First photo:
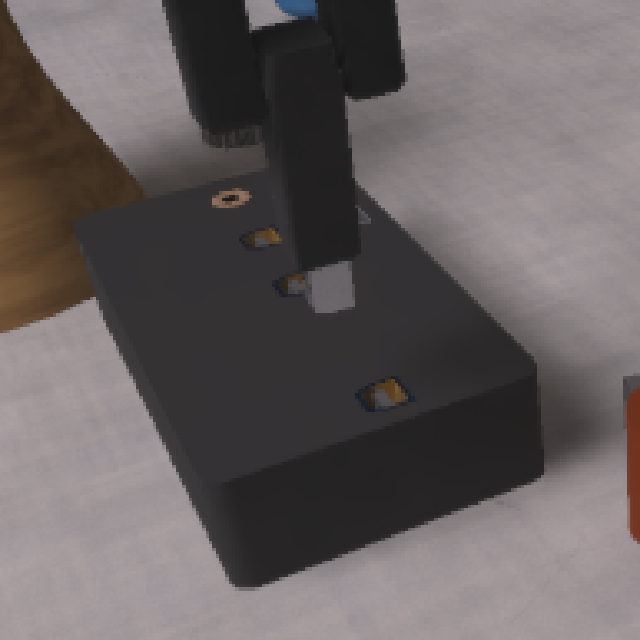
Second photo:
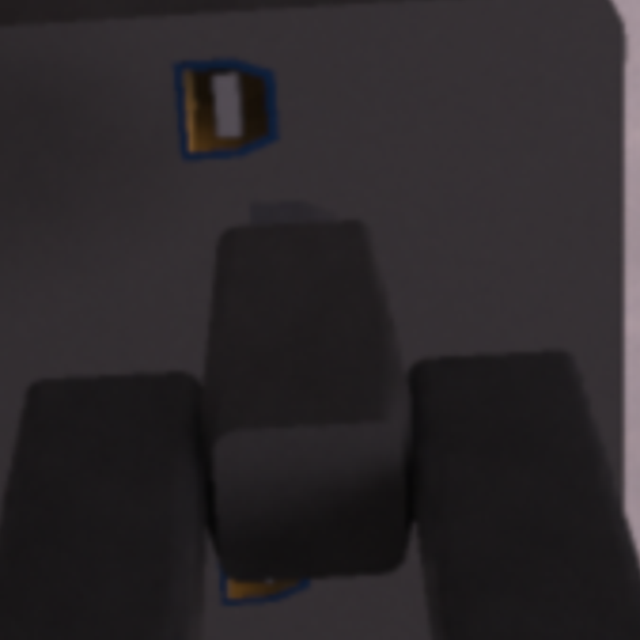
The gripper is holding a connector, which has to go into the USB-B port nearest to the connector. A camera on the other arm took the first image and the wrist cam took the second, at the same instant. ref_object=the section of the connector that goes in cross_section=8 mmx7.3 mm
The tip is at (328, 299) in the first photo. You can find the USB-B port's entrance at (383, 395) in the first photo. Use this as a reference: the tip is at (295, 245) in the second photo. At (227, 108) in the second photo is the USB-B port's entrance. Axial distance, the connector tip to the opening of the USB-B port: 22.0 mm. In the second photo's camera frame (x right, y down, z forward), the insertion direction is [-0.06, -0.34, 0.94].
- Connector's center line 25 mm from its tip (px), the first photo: (313, 189)
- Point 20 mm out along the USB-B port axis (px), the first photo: (367, 308)
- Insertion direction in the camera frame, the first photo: [0.05, 0.79, 0.61]
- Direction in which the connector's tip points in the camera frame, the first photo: [-0.04, 0.67, 0.74]
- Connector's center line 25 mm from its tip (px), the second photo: (301, 338)
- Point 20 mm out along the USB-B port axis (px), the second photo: (223, 198)
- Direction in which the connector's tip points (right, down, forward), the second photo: [-0.06, -0.15, 0.99]
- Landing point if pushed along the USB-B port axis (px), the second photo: (290, 142)
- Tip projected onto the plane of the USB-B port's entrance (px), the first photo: (347, 395)
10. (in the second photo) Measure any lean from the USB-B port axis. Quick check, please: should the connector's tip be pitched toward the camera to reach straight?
Yes
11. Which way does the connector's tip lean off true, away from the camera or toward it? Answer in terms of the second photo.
Away
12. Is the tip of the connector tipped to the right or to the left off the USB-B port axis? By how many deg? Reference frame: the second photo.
0.2 deg right
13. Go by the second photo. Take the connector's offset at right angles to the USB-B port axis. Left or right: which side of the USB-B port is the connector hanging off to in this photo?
right
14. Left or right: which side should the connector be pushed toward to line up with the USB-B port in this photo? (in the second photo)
left
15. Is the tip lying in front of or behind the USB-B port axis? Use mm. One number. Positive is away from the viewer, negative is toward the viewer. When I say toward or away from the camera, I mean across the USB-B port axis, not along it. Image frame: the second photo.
3.6
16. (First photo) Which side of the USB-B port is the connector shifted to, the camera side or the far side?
The far side, 2.3 mm.
